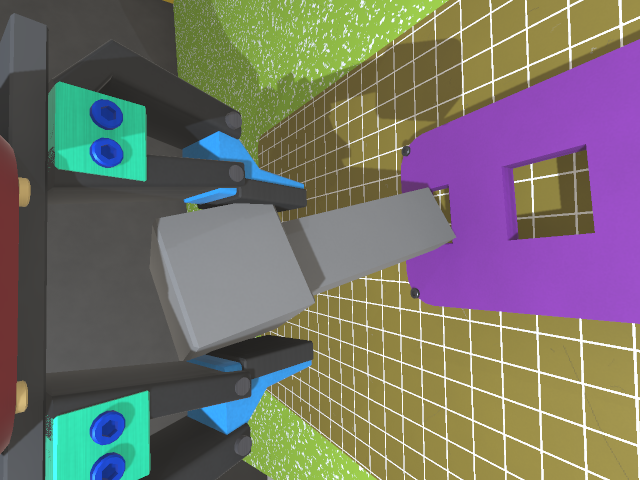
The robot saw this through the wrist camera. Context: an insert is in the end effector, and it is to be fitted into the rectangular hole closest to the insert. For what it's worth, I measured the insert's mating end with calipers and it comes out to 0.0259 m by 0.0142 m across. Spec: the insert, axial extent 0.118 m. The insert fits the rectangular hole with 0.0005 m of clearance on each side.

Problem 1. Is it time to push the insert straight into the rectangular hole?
No. Tilt the insert's tail end 13° up in the image and 2° away from the camera, pivoting on its tip. Twist it 20° clockwise, as seen from its tail end. Shift the insert 2 mm up in the image and 1 mm away from the camera. Then slide it straight in.
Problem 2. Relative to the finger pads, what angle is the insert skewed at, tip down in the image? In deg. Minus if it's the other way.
-14
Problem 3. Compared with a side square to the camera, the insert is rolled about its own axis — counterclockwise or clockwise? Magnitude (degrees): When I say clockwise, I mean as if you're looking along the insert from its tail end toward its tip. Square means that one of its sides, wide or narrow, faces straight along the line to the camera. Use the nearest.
Counterclockwise, 14°
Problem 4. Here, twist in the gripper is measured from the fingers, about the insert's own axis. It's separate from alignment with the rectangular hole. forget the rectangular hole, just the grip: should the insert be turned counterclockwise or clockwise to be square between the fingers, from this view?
clockwise
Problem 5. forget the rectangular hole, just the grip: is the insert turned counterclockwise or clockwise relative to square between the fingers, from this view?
counterclockwise
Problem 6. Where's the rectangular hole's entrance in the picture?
(436, 215)
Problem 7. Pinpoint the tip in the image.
(431, 218)
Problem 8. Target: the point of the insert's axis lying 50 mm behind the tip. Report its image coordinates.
(347, 244)
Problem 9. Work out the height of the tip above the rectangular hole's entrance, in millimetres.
4 mm
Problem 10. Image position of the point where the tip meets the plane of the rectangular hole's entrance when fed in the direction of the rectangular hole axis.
(438, 219)
